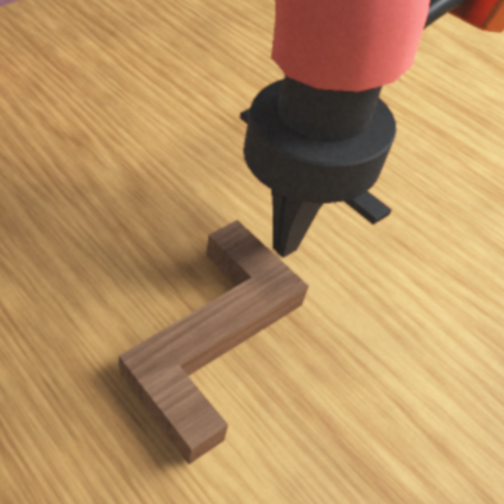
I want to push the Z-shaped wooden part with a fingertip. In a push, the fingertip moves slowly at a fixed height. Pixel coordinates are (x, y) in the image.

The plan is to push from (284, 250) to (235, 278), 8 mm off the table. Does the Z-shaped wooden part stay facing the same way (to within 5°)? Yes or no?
No
